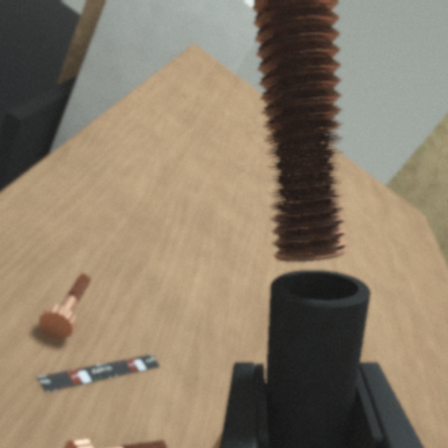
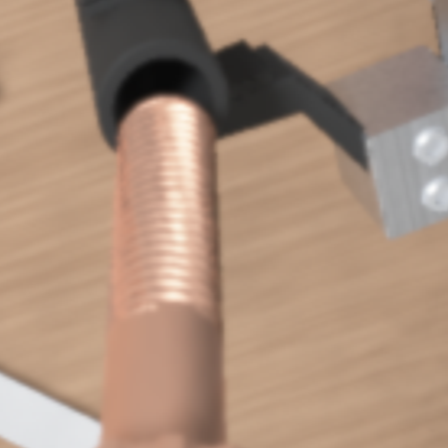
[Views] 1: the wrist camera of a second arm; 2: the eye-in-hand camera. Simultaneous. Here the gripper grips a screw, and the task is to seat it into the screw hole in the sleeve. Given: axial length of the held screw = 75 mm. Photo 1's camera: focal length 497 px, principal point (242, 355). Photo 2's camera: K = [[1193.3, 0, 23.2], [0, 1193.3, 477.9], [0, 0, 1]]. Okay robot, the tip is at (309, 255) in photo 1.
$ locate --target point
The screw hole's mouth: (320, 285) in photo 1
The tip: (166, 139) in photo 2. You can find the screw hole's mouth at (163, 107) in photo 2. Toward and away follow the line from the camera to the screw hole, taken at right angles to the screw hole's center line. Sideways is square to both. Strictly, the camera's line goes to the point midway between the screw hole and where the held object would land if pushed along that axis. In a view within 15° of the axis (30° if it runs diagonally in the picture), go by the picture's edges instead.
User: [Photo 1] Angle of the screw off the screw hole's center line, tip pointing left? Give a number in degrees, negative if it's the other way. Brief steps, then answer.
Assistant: Tip at (309, 255)
30 mm back along its center line: (297, 42)
If it were straight, that would be at (328, 35)
The difference has a component of 32.4 px left
At about 7.35 px/mm, that's 32.4 / 7.35 = 4.4 mm
Its tail end leans asin(4.4 / 30) = 8° that way, so its tip points right
Final answer: -8
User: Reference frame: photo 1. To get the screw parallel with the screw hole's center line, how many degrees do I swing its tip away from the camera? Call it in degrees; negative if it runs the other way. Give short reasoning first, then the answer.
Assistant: If it were straight, the screw would be seen about 73° from end-on
It's seen about 81° from end-on
Its tail end leans 81 - 73 = 8° farther from the camera, so its tip points closer to the camera
Final answer: 8
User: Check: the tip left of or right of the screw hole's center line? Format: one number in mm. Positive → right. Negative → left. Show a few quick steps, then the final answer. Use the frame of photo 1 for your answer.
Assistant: Tip at (309, 255), screw hole at (320, 285)
Gap along the axis ≈ 4.8 mm
Pushed straight in, it lands at (307, 283)
Its miss has a component of 12.8 px left
Scale that way ≈ 6.09 px/mm
Offset = 12.8 / 6.09 = 2.1 mm
Final answer: -2.1
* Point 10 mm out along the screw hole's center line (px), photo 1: (326, 224)
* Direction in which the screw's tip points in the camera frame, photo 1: [0.10, 0.94, 0.33]
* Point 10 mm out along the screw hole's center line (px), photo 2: (172, 138)
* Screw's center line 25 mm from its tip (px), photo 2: (165, 265)
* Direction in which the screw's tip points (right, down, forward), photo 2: [0.09, -0.73, 0.68]
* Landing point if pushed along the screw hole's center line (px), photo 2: (162, 124)
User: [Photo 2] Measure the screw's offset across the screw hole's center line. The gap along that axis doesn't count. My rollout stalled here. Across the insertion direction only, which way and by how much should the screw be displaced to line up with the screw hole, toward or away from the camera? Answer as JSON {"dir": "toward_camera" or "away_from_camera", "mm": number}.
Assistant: {"dir": "toward_camera", "mm": 2.0}
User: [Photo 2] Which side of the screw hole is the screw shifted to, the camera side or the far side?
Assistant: The far side, 2.0 mm.
